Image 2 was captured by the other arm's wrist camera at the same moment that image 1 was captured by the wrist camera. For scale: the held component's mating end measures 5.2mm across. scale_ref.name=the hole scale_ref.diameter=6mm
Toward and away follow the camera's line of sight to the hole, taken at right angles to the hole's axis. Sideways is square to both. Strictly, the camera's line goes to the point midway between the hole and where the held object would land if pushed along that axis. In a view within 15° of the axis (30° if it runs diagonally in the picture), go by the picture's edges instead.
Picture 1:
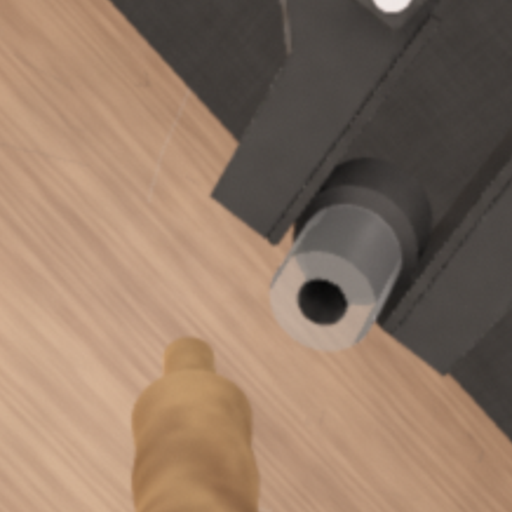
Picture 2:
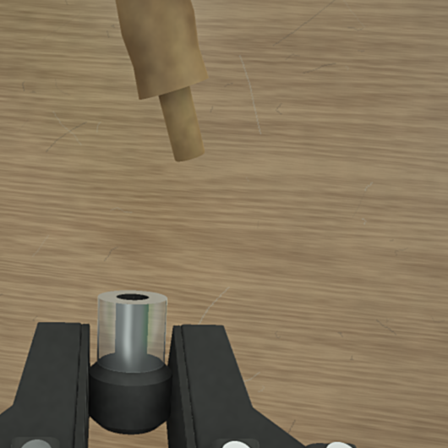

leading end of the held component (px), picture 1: (188, 357)
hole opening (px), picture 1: (321, 302)
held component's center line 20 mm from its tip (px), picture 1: (195, 477)
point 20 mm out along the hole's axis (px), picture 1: (268, 394)
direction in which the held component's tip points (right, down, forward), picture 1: [-0.05, -0.66, 0.75]
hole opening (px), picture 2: (132, 296)
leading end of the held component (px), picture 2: (190, 156)
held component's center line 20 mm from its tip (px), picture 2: (158, 29)
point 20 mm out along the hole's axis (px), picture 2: (135, 183)
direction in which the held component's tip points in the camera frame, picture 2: [0.29, 0.87, 0.39]
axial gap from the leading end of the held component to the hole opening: 25 mm
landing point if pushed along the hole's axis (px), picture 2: (182, 298)
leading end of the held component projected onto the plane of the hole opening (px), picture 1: (263, 247)
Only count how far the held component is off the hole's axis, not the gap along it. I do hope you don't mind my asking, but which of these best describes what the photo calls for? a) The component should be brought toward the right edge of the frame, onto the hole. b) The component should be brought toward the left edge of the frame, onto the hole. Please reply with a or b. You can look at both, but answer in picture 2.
b
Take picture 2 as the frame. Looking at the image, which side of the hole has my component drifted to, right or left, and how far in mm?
Right, 9 mm
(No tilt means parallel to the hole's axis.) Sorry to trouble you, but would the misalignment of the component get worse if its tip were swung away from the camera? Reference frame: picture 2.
Yes
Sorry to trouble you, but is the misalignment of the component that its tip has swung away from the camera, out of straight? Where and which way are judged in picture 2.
Yes
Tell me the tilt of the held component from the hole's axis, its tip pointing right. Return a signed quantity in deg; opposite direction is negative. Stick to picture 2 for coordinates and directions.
17
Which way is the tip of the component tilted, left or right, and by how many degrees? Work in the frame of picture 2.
Right, 17 degrees
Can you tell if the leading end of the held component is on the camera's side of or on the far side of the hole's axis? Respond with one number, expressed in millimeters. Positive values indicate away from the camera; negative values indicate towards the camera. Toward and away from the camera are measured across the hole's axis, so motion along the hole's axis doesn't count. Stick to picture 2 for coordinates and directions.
0
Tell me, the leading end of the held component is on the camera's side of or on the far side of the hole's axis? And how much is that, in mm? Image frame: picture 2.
0 mm
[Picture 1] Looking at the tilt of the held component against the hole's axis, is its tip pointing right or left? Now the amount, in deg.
left, 19 degrees
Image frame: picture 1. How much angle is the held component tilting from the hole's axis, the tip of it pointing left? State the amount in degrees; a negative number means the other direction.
19
